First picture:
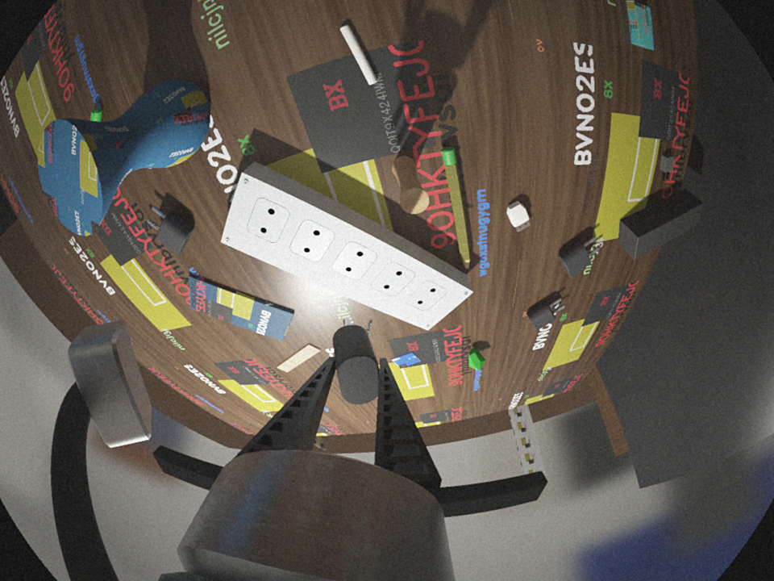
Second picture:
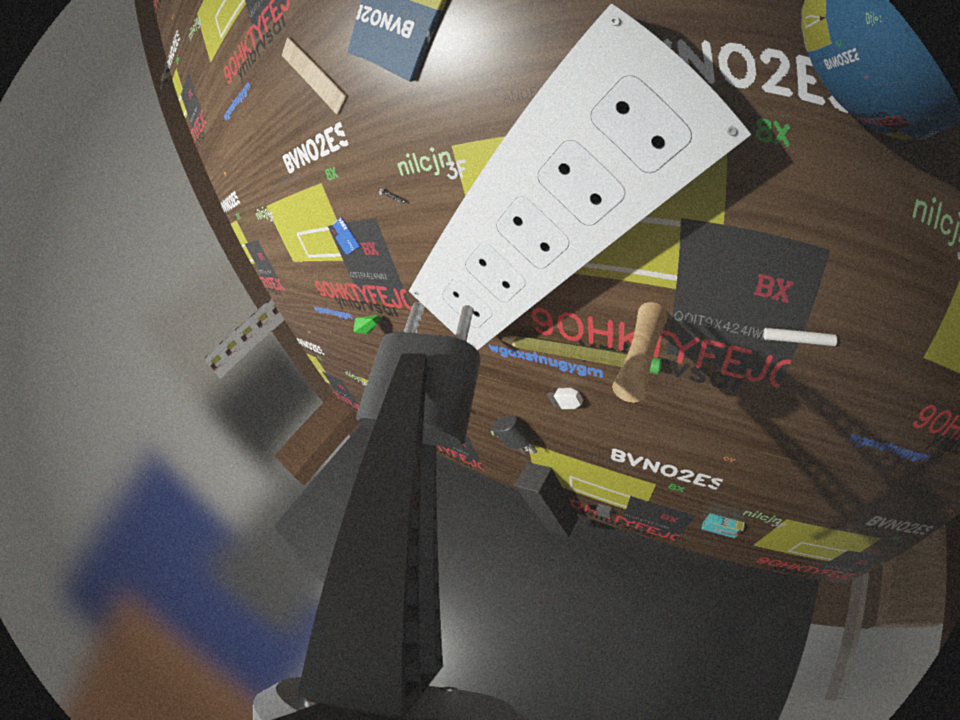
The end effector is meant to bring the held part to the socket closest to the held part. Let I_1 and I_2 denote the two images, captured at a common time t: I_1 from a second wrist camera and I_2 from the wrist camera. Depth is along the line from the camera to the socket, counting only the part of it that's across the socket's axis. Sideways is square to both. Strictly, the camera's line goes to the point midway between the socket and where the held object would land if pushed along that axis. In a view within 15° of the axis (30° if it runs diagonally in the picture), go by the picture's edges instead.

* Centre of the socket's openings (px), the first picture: [354, 261]
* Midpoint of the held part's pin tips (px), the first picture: [347, 332]
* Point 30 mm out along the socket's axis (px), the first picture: [352, 286]
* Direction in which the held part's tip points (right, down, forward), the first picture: [-0.24, -0.38, 0.89]
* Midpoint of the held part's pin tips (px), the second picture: [443, 306]
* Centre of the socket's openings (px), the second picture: [531, 234]
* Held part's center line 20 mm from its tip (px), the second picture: [430, 352]
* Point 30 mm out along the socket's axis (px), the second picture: [503, 260]
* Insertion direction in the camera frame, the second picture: [0.52, -0.66, 0.55]
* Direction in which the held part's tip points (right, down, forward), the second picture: [0.17, -0.86, 0.48]
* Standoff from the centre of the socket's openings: 7.02 cm
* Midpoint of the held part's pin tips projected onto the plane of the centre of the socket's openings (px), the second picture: [525, 229]
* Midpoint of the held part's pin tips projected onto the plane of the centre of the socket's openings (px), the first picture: [352, 265]
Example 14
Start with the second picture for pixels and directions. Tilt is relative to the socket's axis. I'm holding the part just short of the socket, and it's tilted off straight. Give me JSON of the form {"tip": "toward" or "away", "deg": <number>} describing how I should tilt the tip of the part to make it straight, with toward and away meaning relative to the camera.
{"tip": "toward", "deg": 4}
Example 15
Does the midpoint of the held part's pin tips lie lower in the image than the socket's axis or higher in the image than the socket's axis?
Higher
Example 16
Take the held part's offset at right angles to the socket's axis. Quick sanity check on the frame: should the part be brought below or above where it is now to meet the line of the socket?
Below
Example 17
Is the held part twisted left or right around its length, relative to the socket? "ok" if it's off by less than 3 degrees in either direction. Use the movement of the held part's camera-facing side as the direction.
Left
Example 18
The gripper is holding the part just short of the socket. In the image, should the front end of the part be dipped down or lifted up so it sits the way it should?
down
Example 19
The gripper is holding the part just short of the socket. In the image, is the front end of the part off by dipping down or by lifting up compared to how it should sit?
up
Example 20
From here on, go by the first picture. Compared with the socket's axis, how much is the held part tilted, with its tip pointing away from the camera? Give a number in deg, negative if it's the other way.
23
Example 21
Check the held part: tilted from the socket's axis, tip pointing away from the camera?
Yes
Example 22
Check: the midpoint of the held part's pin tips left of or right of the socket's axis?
Left
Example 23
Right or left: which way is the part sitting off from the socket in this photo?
left
